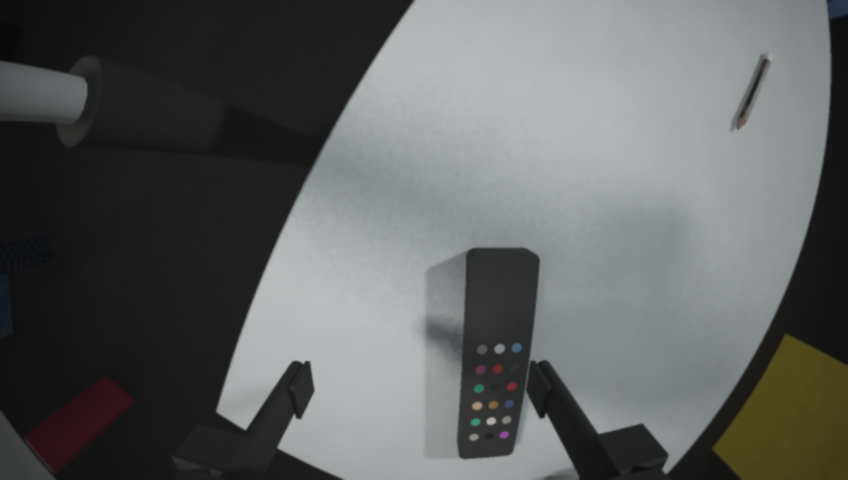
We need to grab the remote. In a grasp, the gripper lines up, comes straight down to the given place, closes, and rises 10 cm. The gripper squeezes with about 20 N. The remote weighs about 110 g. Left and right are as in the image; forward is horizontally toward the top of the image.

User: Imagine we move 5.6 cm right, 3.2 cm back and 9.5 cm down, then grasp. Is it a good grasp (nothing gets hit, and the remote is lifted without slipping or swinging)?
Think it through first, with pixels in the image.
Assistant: Open fingertips: (435, 344) and (557, 338)
Their height above the table: 0.4 cm
Way in: clear.
The fingers overlap it by 1.4 cm from their tips.
Width at the pads: 4.5 cm
Once gripped, the pads press on it head-on.
Weight: about 110 g
Center of mass: (494, 367), 1.8 cm horizontally from the middle of where it's gripped
The pads can hold that.
Answer: Yes
